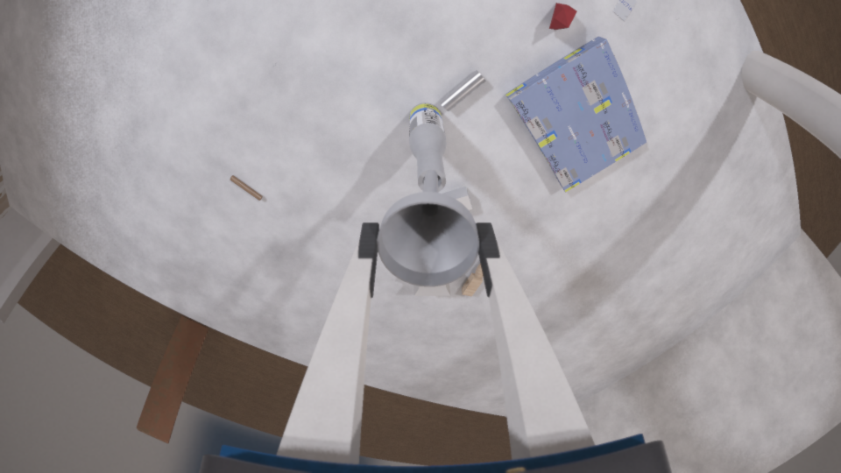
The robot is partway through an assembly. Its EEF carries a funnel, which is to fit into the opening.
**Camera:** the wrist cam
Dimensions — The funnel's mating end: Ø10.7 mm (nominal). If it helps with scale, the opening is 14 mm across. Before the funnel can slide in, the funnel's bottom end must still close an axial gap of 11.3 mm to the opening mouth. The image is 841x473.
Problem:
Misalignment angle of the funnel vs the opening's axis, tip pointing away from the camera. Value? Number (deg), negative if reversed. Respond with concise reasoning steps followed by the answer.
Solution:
If it were straight, the funnel would be seen about 30° from end-on
It's seen about 22° from end-on
Its back end leans 30 - 22 = 8° towards the camera, so its tip points away from the camera
So: 8
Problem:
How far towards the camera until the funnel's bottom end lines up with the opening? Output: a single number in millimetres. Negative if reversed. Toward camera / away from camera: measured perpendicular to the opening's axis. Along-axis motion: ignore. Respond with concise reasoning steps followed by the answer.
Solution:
Tip at [431, 175], opening at [431, 181]
Gap along the axis ≈ 11.3 mm
Pushed straight in, it lands at [430, 167]
Its miss has a component of 14.2 px towards the camera
Scale that way ≈ 1.21 px/mm
Offset = 14.2 / 1.21 = 11.7 mm
So: -11.7
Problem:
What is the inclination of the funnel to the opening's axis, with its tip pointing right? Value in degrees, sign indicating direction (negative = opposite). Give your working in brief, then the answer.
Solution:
Tip at [431, 175]
50 mm back along its center line: [429, 209]
If it were straight, that would be at [435, 220]
The difference has a component of 4.9 px left
At about 1.81 px/mm, that's 4.9 / 1.81 = 2.7 mm
Its back end leans asin(2.7 / 50) = 3° that way, so its tip points right
So: 3
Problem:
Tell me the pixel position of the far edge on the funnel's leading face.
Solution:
[431, 181]
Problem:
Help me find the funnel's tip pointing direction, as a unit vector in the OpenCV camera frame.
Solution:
[0.07, -0.54, 0.84]
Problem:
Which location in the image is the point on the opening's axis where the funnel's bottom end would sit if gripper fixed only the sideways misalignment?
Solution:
[432, 189]
